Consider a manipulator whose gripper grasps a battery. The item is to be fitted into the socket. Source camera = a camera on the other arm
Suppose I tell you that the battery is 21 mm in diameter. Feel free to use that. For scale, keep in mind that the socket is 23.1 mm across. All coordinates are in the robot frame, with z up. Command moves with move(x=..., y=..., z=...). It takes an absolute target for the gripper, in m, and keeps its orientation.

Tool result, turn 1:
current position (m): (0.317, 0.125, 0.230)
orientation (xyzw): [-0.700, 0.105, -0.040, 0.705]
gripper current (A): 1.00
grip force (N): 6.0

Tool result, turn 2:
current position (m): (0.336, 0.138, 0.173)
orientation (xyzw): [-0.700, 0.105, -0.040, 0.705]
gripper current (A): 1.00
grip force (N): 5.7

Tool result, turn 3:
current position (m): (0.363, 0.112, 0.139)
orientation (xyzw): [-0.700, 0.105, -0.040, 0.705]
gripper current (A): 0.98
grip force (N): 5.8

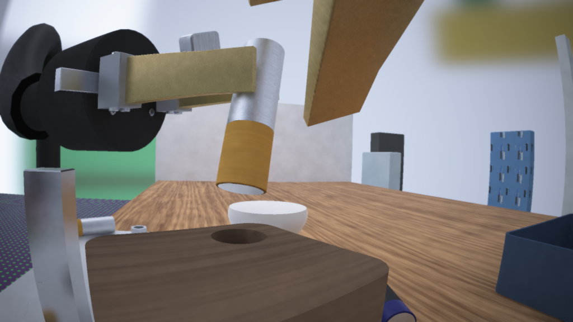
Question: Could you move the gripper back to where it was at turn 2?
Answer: move(x=0.336, y=0.138, z=0.173)
